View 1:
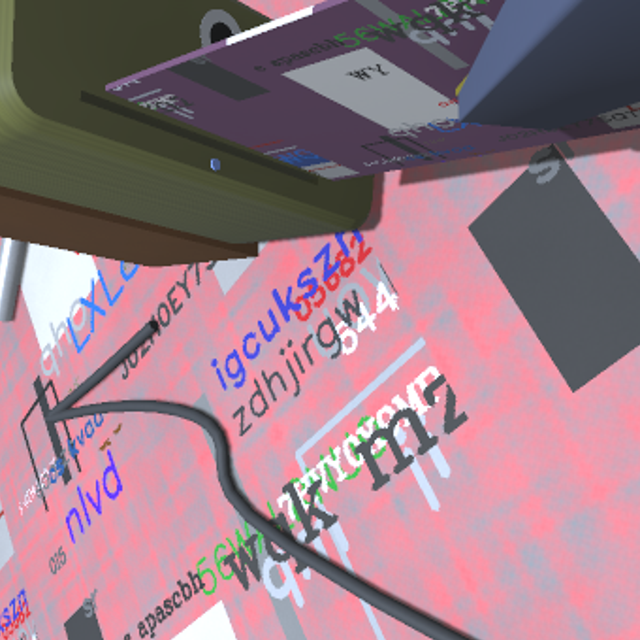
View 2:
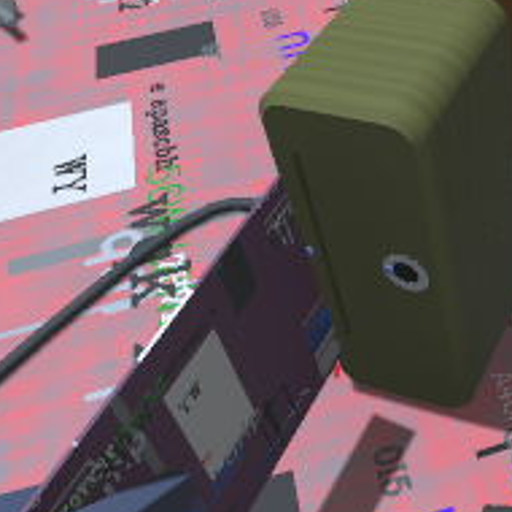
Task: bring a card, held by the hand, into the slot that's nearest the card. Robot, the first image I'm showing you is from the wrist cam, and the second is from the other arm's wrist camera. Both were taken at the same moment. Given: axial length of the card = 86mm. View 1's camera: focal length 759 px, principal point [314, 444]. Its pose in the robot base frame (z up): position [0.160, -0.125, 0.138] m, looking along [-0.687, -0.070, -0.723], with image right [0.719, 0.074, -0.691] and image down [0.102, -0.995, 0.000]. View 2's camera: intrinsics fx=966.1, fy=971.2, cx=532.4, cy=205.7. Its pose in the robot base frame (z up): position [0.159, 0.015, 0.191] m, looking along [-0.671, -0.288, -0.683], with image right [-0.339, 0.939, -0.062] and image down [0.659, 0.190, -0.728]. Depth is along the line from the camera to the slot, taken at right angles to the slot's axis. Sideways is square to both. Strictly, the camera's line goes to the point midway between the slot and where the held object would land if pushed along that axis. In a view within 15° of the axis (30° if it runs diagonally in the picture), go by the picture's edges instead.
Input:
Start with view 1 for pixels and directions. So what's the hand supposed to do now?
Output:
It's lined up and straight, so guide it straight in.
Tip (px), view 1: [235, 140]
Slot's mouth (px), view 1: [216, 144]
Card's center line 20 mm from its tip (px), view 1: [318, 119]
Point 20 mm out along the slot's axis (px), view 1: [292, 124]
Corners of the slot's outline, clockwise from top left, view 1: [84, 91], [316, 176], [315, 184], [84, 102]
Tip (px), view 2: [313, 272]
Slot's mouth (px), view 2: [325, 254]
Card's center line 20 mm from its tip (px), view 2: [262, 349]
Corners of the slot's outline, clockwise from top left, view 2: [291, 155], [299, 156], [352, 337], [346, 335]
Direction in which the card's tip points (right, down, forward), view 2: [0.34, -0.68, 0.65]
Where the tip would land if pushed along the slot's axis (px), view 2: [325, 255]
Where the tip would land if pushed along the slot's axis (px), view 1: [217, 145]
